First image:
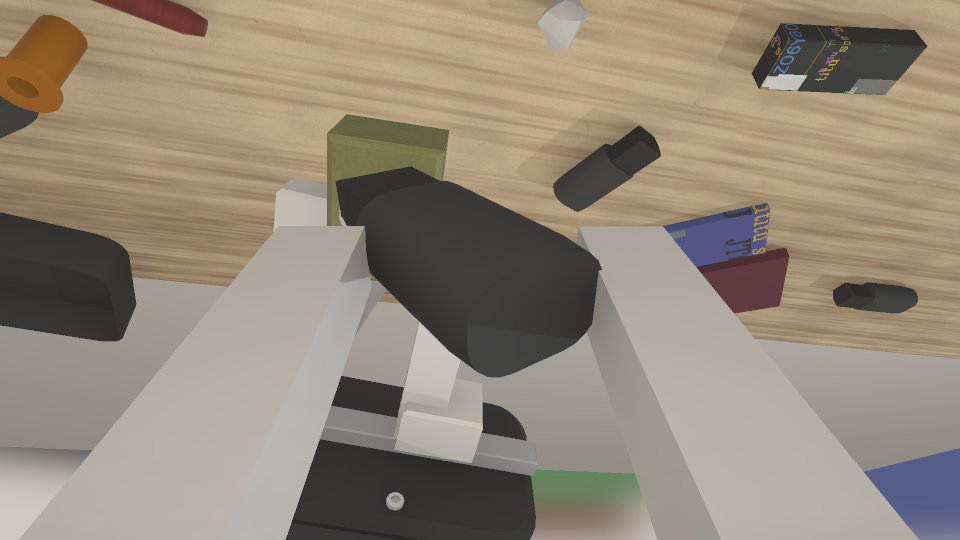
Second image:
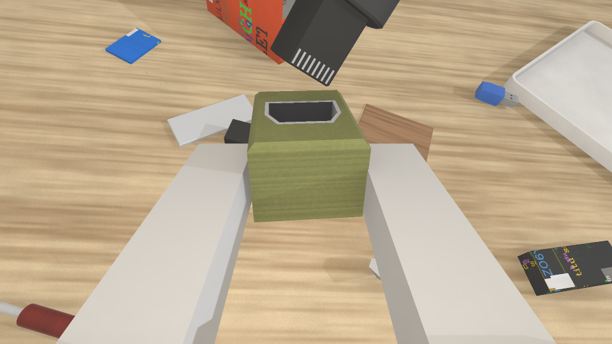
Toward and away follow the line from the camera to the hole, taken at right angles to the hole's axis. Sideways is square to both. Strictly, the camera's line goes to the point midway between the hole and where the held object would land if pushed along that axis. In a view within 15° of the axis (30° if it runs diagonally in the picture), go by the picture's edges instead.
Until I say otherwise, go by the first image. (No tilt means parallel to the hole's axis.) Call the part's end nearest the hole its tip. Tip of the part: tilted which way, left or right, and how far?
27° to the left
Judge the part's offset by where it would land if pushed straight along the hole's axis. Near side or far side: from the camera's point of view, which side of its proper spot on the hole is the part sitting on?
Near side
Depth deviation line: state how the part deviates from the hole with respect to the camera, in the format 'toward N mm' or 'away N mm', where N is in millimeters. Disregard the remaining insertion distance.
toward 7 mm
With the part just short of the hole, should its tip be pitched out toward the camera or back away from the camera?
Out toward the camera
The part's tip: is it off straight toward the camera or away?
Away, by 19°.
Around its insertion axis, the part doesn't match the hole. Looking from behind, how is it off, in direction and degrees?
Counter-clockwise by 10°
